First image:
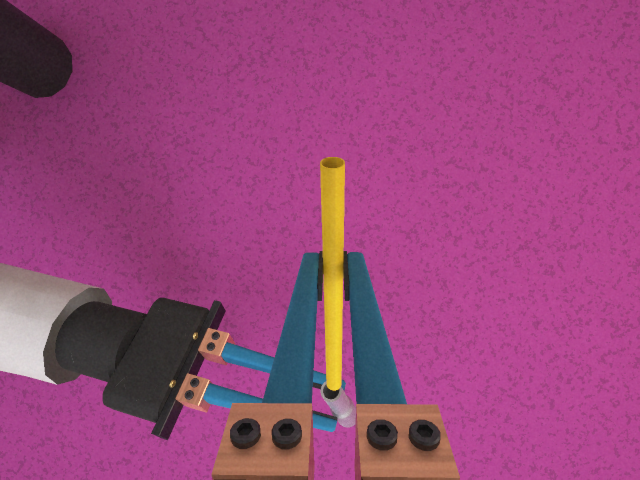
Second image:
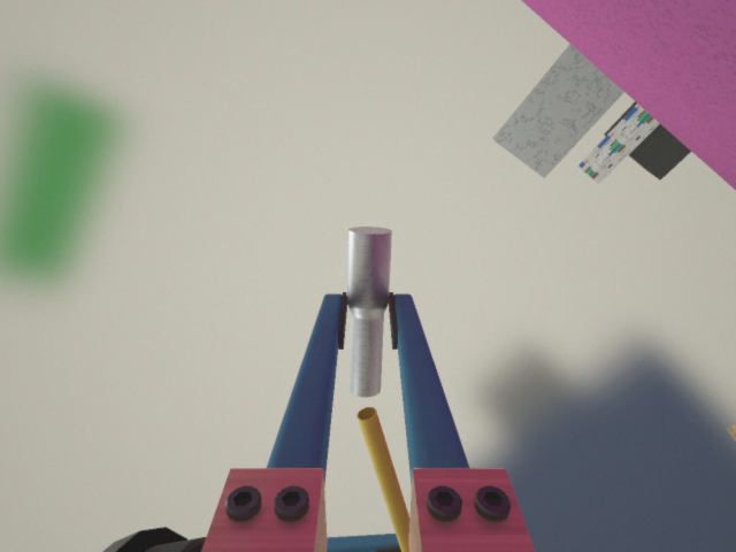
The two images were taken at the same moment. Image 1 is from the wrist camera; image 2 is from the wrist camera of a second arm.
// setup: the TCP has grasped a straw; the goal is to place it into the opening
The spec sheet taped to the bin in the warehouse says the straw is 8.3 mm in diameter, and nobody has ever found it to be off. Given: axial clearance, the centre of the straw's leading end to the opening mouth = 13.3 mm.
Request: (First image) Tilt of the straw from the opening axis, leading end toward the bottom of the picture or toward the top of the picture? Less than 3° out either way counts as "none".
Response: Down

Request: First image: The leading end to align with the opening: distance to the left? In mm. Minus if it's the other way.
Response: 4.1

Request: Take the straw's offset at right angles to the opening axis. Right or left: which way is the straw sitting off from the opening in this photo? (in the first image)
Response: right

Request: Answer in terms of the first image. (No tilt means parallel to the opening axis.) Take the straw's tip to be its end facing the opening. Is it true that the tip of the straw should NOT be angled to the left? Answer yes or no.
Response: yes

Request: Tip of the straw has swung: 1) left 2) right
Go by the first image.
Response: 1
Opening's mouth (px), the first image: [331, 390]
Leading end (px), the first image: [333, 383]
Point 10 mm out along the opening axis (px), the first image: [327, 385]
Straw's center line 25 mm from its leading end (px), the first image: [333, 356]
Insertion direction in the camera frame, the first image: [0.21, 0.58, 0.79]
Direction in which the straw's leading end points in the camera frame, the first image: [0.03, 0.77, 0.64]
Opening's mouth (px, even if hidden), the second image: [364, 389]
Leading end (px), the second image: [366, 413]
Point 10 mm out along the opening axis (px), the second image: [364, 411]
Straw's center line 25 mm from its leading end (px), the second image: [381, 460]
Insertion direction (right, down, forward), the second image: [0.03, -0.96, -0.27]
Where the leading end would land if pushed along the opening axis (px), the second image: [367, 384]
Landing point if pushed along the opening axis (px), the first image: [338, 390]

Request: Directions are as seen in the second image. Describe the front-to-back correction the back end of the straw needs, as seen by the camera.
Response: Leaning toward the camera

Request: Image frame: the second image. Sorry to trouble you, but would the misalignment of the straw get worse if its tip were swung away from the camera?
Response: No
